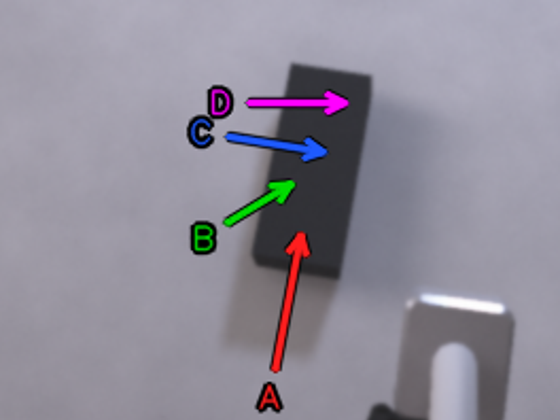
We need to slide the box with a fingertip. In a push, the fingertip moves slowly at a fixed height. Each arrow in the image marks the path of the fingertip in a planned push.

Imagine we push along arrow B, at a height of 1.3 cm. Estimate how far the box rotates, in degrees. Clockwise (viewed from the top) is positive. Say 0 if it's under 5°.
-18
